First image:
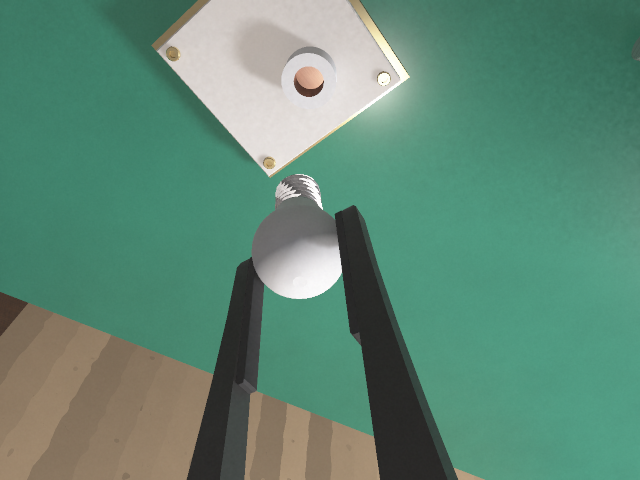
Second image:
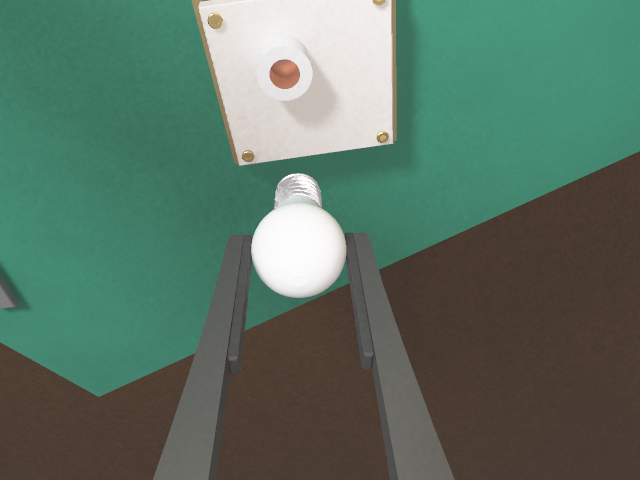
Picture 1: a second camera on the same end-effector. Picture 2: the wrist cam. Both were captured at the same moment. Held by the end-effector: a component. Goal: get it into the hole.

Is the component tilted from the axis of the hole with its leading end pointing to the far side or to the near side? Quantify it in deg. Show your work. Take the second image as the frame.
Leading end at (297, 192)
30 mm back along its center line: (299, 264)
If it were straight, that would be at (305, 273)
The difference has a component of 9.3 px to the near side
At about 3.35 px/mm, that's 9.3 / 3.35 = 2.8 mm
Its tail end leans asin(2.8 / 30) = 5° that way, so its leading end points to the far side
Answer: far side, 5°
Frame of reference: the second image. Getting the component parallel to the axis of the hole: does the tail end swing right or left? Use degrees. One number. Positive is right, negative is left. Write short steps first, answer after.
Leading end at (297, 192)
30 mm back along its center line: (299, 264)
If it were straight, that would be at (305, 273)
The difference has a component of 5.6 px left
At about 4.7 px/mm, that's 5.6 / 4.7 = 1.2 mm
Its tail end leans asin(1.2 / 30) = 2° that way, so its leading end points right
Answer: 2
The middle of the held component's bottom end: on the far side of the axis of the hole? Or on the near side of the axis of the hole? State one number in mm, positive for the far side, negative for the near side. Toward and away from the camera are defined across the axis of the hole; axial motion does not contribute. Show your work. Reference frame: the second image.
The second image: leading end at (297, 192), hole at (284, 74)
The first image: leading end at (298, 193), hole at (308, 81)
Let g be the gap along the axis, d the offset away from the second image's camera, and s the offset to the right in the second image
s ≈ 0.7 mm
In the second image it looks 29.2 mm out along the axis: 0.38 g + 0.93 d = 29.2
In the first image it looks 27.6 mm out along the axis: 0.26 g - 0.65 d + 0.71 s = 27.6
Solving: g = 90.4 mm, d = -5.5 mm
Answer: -5.5
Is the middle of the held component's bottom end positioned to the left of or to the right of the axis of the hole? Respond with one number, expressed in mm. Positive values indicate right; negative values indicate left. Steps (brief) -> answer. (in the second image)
Leading end at (297, 192), hole at (284, 74)
Gap along the axis ≈ 90.4 mm
Pushed straight in, it lands at (285, 61)
Its miss has a component of 1.6 px right
Scale that way ≈ 2.47 px/mm
Offset = 1.6 / 2.47 = 0.6 mm
Answer: 0.6
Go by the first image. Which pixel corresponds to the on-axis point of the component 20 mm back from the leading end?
(299, 237)
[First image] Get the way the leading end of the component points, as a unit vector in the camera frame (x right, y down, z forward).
[-0.05, -0.59, 0.81]
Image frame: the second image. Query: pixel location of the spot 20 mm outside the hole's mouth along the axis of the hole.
(286, 95)
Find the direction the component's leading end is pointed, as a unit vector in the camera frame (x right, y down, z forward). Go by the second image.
[-0.05, -0.59, 0.81]
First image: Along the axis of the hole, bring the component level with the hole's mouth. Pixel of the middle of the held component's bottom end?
(314, 93)
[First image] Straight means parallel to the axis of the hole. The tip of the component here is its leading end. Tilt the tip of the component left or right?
Right
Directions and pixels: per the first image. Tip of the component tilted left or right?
Left
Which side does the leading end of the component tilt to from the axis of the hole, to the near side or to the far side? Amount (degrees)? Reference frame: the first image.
near side, 2°
